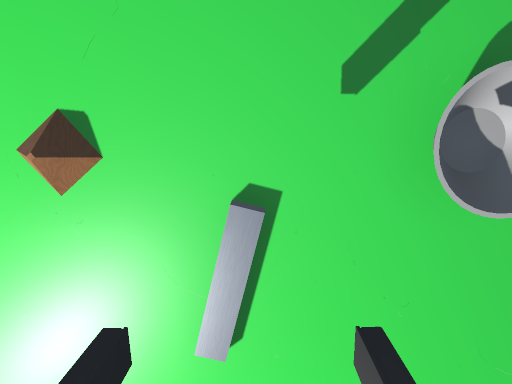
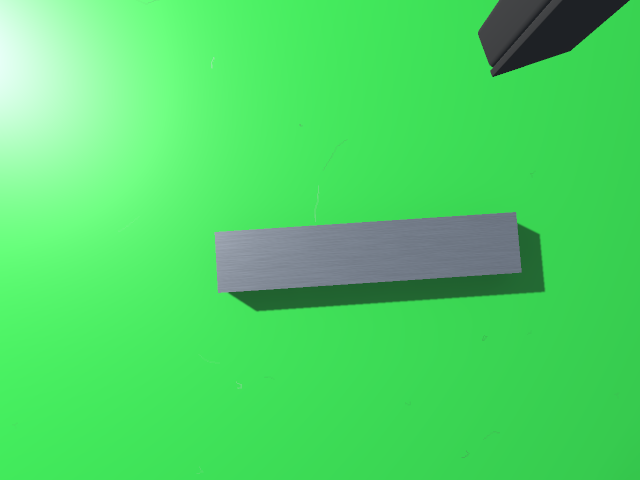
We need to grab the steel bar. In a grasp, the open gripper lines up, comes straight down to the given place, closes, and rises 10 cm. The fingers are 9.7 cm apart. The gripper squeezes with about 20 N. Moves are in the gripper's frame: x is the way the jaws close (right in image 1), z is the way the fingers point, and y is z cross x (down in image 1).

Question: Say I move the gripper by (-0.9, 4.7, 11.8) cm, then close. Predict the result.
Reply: It's held firmly, and lifts cleanly.
